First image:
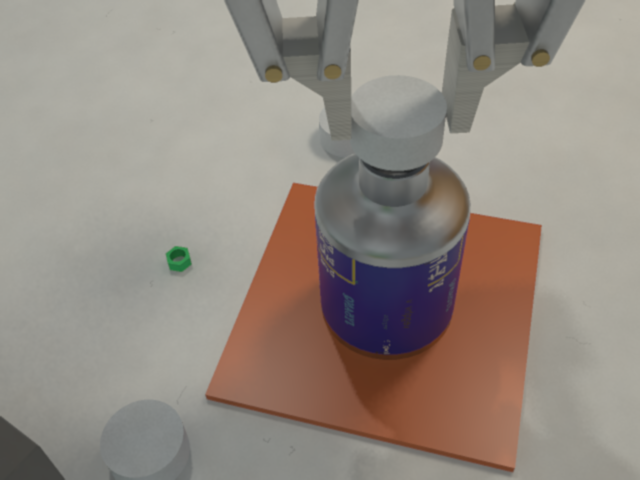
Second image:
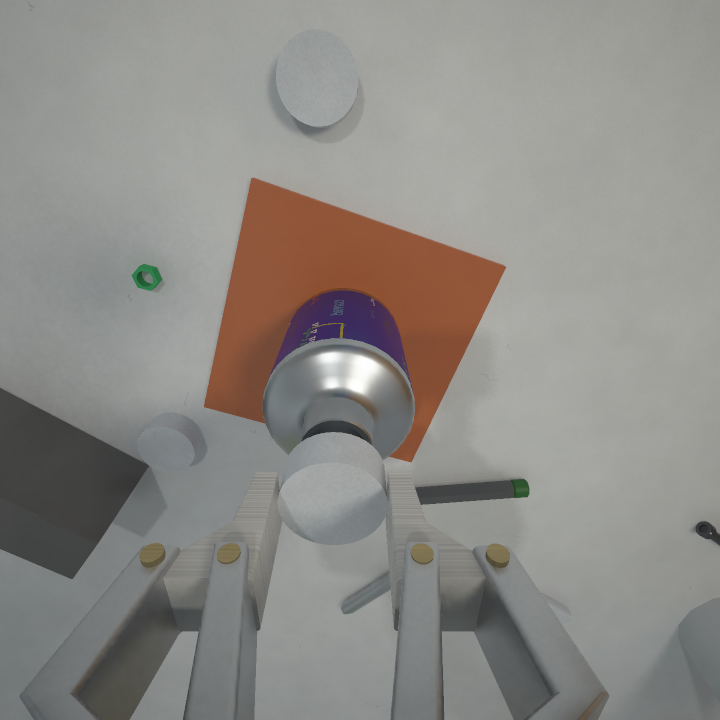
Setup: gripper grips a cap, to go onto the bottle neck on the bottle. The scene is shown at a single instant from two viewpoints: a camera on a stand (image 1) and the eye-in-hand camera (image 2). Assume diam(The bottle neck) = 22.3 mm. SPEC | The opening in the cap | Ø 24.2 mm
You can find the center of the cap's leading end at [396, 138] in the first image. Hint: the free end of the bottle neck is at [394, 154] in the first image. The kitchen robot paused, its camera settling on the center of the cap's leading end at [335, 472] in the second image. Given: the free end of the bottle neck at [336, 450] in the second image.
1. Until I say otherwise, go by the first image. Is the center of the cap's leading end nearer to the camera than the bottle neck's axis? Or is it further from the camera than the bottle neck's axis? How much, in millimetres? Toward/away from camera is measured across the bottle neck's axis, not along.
1 mm nearer

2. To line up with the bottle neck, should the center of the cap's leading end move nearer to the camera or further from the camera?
further

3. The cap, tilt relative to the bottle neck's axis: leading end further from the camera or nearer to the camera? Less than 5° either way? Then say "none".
none
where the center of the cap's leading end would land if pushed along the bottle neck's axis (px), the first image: [395, 157]
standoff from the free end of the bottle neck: 8 mm

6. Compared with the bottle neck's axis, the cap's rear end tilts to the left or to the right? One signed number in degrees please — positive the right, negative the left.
-0.1
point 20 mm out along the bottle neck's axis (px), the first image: [397, 104]
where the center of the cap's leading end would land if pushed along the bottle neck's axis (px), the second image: [336, 454]
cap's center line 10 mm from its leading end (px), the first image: [397, 112]
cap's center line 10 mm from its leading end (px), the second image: [333, 498]
